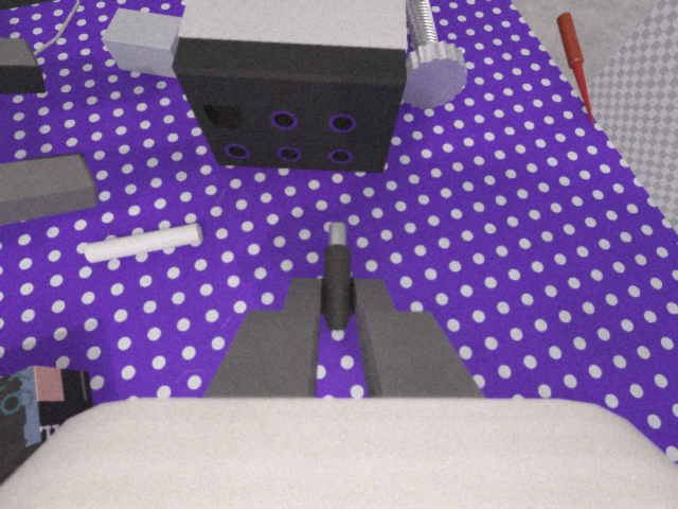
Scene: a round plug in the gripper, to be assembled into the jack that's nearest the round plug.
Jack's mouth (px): (340, 156)
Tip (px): (337, 223)
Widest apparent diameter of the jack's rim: 17 px
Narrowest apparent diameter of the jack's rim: 10 px
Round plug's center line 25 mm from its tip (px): (337, 271)
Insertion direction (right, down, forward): [0.04, -0.93, 0.36]
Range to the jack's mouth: 20.9 cm
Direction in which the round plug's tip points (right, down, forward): [0.00, -0.93, 0.36]
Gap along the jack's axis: 4.0 cm
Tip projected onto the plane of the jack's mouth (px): (340, 156)

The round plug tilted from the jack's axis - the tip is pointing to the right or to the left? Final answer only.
Left
